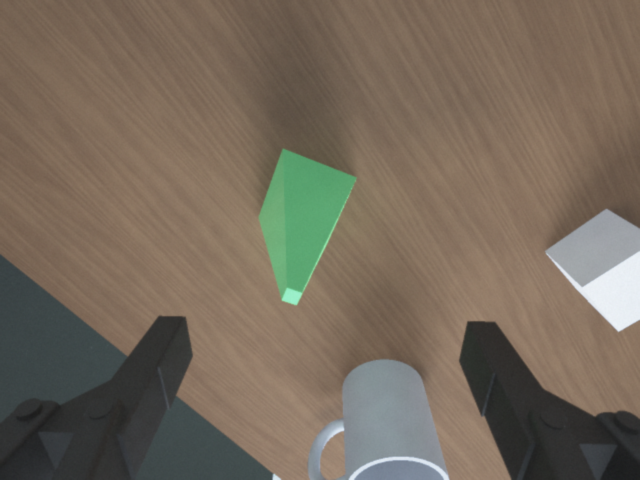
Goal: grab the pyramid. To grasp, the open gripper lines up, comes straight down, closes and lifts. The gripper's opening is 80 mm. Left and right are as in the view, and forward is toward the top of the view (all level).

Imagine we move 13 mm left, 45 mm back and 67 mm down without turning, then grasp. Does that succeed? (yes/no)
no

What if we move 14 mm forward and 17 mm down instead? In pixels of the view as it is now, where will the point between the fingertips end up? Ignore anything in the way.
(326, 269)

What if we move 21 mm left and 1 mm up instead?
(252, 341)

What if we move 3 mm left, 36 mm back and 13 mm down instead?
(317, 391)

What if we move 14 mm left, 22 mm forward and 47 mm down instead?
(290, 208)

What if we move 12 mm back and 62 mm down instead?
(326, 266)

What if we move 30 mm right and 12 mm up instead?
(437, 371)

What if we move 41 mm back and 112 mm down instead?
(326, 265)
